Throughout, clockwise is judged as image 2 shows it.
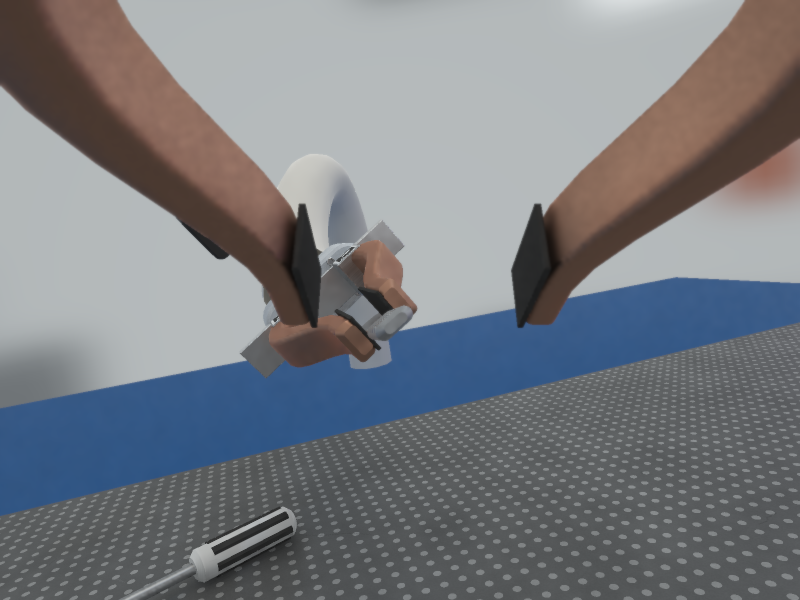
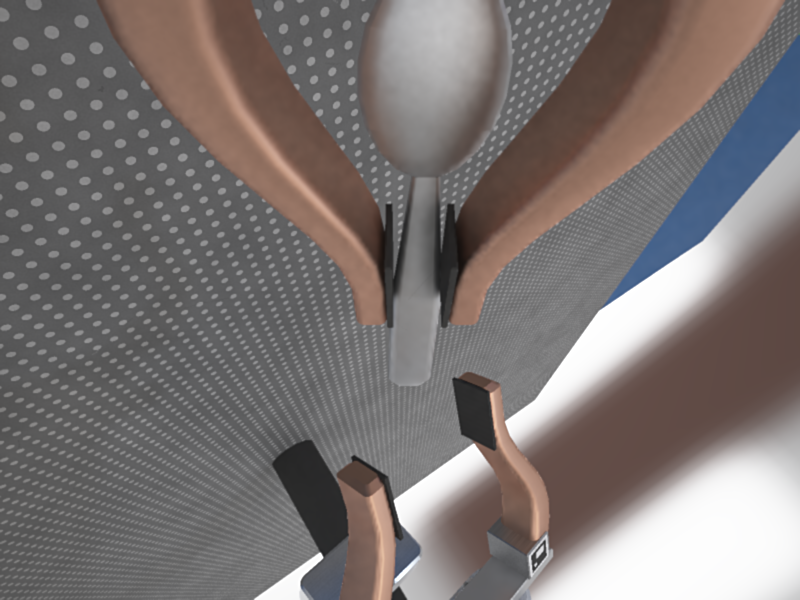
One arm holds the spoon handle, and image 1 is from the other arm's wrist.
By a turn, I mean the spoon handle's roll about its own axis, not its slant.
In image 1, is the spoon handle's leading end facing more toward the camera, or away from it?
Toward
